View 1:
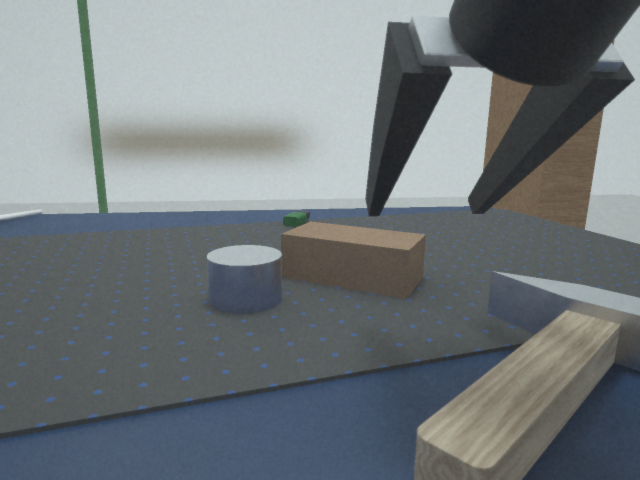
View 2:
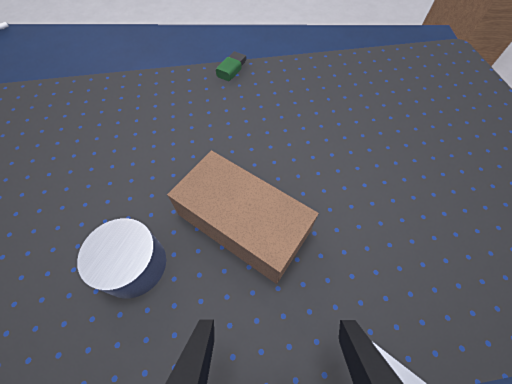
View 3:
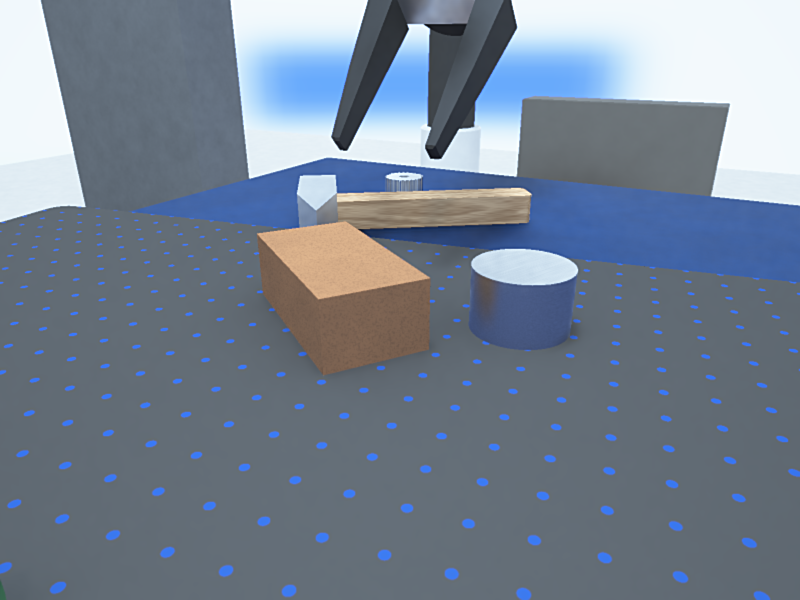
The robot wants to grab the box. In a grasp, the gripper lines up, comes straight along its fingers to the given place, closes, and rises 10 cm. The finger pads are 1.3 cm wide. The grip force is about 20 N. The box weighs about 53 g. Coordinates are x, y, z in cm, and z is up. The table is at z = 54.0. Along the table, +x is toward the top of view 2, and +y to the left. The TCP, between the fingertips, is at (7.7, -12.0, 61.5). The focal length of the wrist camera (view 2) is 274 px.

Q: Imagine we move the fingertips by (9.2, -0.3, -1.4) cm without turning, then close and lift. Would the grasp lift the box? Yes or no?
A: No
